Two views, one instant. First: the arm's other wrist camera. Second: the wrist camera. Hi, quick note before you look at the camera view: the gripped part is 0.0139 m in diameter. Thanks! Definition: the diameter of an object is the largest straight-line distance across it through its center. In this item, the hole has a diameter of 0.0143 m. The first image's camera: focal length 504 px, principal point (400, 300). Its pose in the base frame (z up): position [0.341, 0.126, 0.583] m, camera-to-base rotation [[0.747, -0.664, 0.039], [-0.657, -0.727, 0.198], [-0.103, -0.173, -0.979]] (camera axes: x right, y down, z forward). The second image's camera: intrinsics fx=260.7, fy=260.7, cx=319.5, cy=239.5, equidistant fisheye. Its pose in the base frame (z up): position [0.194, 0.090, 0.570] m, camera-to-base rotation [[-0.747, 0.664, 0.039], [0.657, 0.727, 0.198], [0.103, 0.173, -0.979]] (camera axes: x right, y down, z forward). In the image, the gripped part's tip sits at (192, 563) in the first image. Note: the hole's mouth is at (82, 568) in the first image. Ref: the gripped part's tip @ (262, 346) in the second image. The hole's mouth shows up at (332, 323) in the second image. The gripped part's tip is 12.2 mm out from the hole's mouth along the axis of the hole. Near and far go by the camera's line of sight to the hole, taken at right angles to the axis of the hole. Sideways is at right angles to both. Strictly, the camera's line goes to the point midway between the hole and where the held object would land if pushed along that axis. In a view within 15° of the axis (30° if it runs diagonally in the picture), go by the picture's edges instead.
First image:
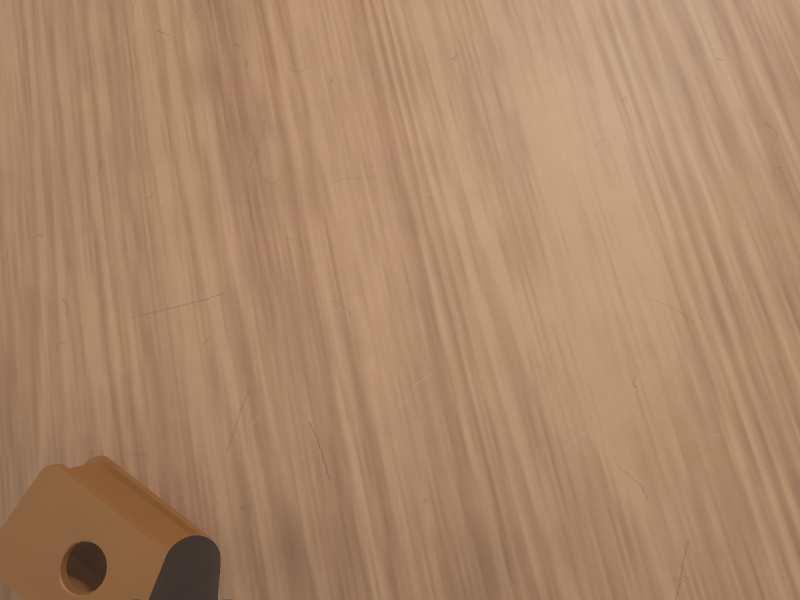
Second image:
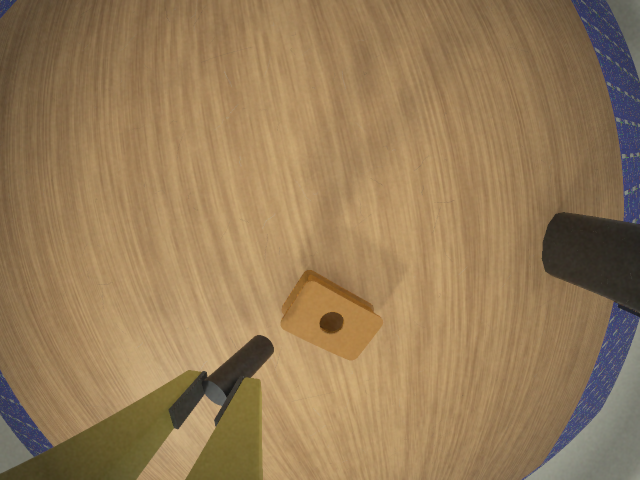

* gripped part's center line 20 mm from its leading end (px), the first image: (185, 594)
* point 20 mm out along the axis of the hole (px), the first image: (24, 596)
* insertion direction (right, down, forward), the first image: [0.10, 0.17, 0.98]
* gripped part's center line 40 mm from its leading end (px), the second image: (218, 388)
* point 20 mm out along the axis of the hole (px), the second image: (337, 341)
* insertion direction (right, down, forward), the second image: [-0.10, -0.17, 0.98]
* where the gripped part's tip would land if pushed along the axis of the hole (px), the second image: (264, 334)
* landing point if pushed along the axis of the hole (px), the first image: (214, 549)
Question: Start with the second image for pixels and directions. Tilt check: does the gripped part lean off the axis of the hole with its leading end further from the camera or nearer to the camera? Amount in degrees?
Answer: further, 1°
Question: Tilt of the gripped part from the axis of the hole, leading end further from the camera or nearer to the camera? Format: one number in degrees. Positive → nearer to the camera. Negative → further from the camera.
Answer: -1
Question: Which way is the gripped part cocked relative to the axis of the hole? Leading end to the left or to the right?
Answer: right
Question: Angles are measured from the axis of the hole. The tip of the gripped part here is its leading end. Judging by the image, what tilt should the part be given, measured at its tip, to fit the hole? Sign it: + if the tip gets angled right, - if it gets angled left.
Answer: -24°
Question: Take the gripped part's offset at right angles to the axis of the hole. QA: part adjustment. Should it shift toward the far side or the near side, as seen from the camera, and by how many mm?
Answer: Near side, 5.8 mm
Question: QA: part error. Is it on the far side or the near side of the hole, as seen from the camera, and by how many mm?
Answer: Far side, 5.8 mm
